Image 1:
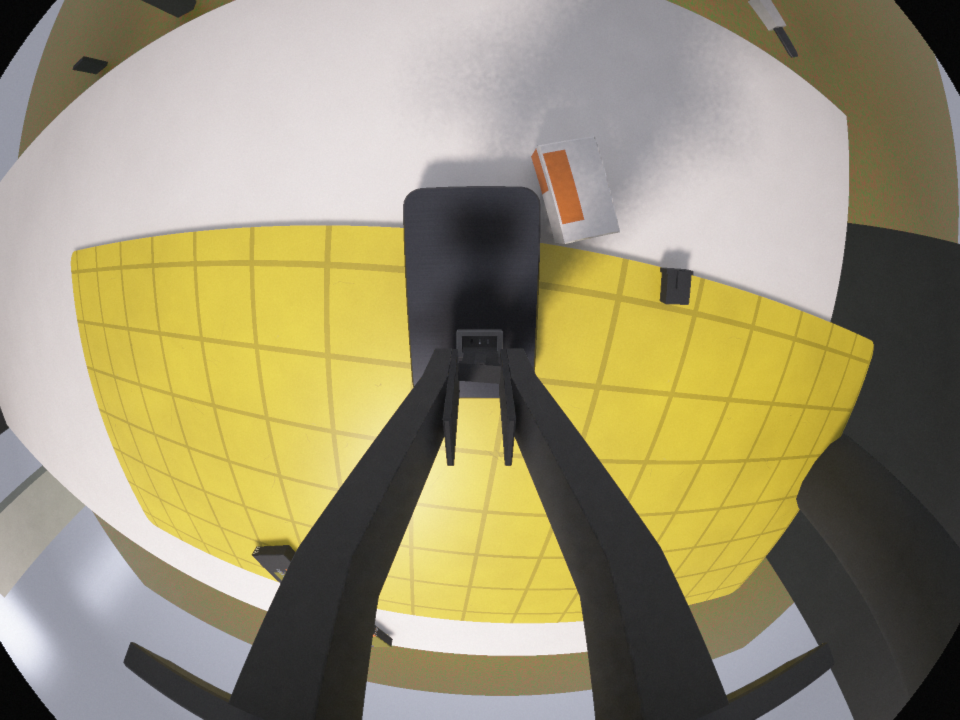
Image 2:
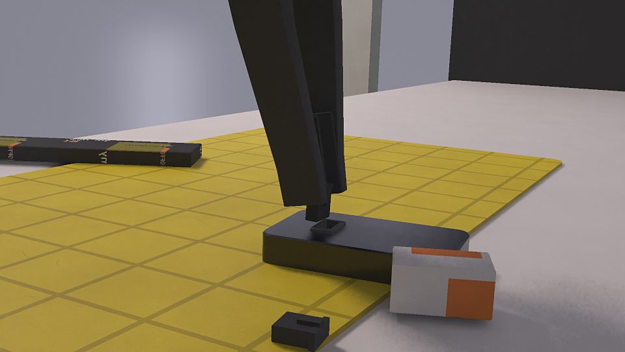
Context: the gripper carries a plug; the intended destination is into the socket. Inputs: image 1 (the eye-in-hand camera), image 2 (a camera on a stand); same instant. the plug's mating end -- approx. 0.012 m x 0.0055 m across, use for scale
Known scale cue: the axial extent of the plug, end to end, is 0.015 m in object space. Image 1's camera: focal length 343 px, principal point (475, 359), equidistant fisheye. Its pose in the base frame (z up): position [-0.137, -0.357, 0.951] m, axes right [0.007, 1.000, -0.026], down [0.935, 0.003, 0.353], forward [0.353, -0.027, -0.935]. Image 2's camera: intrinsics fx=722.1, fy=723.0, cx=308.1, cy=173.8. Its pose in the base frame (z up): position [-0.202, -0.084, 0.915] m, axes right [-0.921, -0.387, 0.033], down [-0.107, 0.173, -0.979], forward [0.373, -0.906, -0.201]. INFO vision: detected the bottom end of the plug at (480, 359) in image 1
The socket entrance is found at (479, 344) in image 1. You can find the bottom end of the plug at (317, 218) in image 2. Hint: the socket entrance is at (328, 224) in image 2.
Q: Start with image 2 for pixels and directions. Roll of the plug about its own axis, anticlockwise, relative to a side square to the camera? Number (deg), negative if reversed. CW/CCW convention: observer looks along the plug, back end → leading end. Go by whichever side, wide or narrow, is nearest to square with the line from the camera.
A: -24.9

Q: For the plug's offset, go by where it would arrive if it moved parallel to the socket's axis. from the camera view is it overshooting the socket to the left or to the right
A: to the left

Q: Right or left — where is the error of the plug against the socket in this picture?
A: Left

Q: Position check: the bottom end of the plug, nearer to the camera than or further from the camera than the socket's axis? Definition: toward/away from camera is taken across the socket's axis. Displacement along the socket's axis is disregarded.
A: Further

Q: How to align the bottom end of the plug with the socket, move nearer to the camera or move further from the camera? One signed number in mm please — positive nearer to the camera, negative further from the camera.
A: 1
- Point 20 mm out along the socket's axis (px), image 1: (478, 365)
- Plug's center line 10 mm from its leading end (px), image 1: (479, 368)
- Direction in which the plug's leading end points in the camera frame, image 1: [0.05, -0.32, 0.95]
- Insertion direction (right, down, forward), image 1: [0.03, -0.35, 0.94]
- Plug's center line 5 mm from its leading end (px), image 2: (318, 207)
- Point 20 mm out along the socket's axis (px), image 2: (330, 177)
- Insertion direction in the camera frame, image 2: [-0.03, 0.98, 0.20]
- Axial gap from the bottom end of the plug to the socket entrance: 2 mm
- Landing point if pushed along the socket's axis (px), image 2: (317, 223)
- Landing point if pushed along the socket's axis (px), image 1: (480, 357)

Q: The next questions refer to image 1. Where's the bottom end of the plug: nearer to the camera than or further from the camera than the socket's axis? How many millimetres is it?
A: Further, 5 mm

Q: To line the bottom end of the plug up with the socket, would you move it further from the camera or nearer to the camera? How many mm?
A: Nearer, 5 mm
